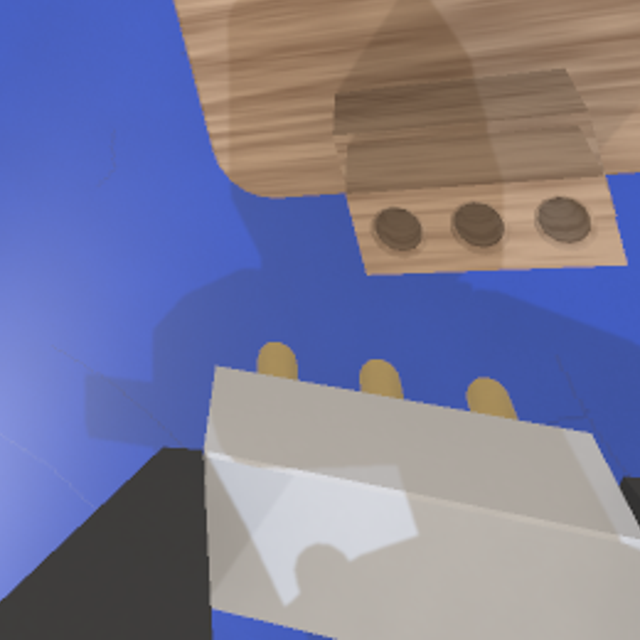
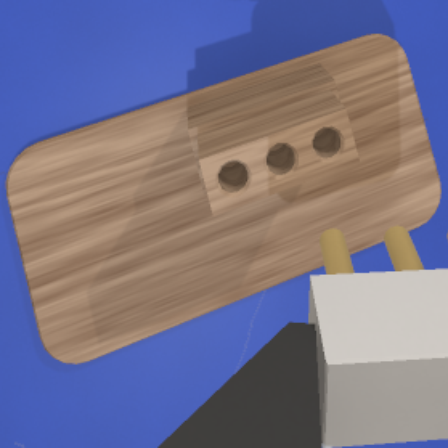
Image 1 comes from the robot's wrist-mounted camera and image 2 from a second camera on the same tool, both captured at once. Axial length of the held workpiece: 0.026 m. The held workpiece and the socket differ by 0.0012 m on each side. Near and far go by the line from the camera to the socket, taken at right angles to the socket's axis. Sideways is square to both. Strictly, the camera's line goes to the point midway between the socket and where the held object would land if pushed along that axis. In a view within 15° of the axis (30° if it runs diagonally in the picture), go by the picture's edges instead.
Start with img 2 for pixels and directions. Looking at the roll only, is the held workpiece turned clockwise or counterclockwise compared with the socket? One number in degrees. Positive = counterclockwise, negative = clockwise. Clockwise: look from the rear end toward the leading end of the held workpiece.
-15

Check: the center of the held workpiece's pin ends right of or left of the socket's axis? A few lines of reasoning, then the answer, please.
Leading end at (396, 237), socket at (281, 161)
Gap along the axis ≈ 31.7 mm
Pushed straight in, it lands at (342, 155)
Its miss has a component of 56.6 px right
Scale that way ≈ 4.19 px/mm
Offset = 56.6 / 4.19 = 13.5 mm
So: Right

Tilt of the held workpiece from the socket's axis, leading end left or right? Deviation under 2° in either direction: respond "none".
Right

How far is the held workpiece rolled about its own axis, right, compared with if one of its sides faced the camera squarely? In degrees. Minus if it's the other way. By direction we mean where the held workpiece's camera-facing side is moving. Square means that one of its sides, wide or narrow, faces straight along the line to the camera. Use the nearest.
+23

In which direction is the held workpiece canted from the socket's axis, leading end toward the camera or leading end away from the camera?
Toward
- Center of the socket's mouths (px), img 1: (479, 228)
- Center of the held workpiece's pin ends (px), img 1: (379, 380)
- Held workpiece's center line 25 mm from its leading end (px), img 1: (412, 571)
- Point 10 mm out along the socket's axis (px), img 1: (490, 275)
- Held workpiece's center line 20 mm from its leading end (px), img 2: (443, 352)
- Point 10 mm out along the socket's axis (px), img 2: (290, 183)
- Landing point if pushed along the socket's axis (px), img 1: (375, 210)

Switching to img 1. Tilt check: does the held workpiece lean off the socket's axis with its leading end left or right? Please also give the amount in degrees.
Left, 6°

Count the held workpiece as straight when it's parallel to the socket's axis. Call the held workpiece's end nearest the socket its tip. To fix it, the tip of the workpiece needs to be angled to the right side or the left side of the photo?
It needs to be angled to the right side.
